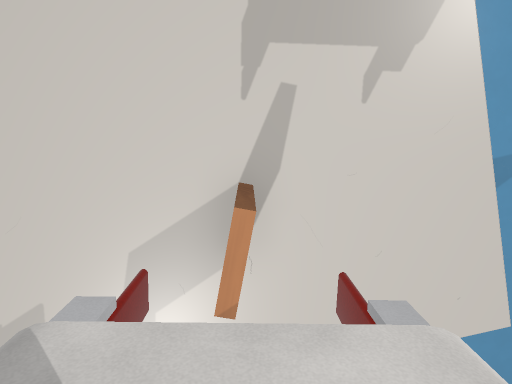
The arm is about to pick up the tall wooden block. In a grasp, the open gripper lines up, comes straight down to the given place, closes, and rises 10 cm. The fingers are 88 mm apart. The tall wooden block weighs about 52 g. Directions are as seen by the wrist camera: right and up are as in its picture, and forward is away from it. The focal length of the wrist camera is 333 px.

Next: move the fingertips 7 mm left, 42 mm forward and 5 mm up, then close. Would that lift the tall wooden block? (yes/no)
yes

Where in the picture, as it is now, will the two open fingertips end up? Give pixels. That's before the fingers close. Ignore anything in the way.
(159, 261) and (308, 263)

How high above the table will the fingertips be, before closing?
97 mm

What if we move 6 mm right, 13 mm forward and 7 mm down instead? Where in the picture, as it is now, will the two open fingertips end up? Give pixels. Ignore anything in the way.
(168, 297) and (342, 300)

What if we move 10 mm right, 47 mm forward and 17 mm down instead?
(190, 296) and (334, 298)

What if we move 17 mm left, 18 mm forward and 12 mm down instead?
(126, 304) and (296, 306)

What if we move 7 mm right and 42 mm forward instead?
(184, 269) and (332, 272)
